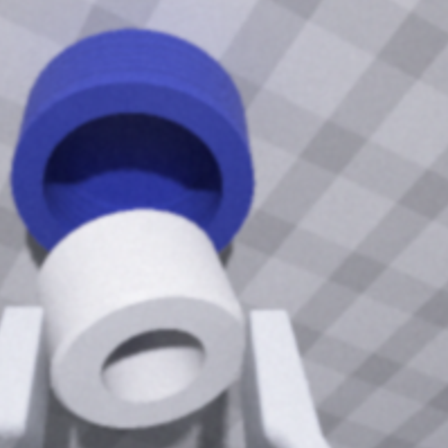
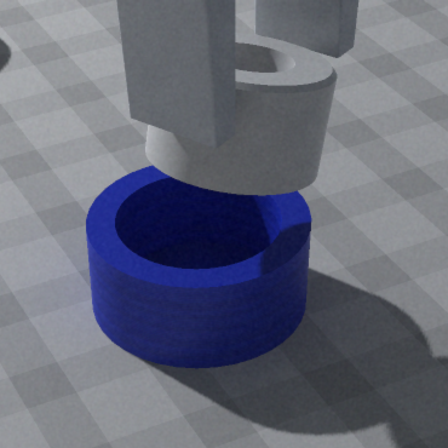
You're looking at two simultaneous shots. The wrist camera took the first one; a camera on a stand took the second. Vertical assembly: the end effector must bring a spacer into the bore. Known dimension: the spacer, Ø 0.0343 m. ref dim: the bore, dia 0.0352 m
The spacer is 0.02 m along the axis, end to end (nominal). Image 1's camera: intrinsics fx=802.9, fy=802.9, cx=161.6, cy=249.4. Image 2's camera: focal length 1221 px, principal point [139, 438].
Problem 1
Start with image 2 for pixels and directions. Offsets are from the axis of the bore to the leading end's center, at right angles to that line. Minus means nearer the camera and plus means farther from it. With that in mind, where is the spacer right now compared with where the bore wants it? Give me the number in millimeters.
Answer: -5.4 mm

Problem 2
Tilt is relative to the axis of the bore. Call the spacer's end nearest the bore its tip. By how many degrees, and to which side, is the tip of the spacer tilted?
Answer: 8° to the left

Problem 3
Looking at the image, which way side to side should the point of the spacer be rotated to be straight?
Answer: Right

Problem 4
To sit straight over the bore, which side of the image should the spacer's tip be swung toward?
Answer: Right

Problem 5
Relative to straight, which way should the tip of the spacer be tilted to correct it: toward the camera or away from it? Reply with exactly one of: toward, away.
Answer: away

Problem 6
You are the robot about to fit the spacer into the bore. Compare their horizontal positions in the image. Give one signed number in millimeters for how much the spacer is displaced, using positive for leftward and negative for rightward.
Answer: -6.8 mm
